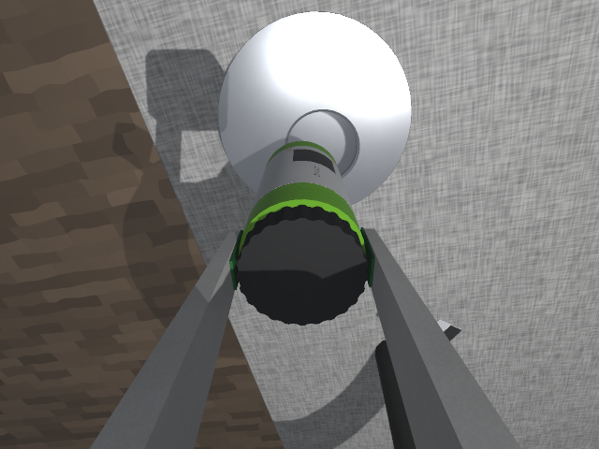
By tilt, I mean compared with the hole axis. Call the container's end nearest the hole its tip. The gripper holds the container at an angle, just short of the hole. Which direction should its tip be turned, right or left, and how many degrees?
Right, 2 degrees
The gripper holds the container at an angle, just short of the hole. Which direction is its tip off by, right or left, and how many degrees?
Left, 2 degrees
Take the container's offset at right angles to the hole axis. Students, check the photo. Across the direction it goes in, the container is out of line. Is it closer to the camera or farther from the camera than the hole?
Farther
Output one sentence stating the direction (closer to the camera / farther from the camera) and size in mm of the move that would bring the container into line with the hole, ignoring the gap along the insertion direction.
Move it 13.5 mm closer to the camera.
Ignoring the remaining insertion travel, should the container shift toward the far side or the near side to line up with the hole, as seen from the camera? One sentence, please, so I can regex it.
It should shift toward the near side.
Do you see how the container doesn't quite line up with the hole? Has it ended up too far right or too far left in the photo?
It's ended up too far left.
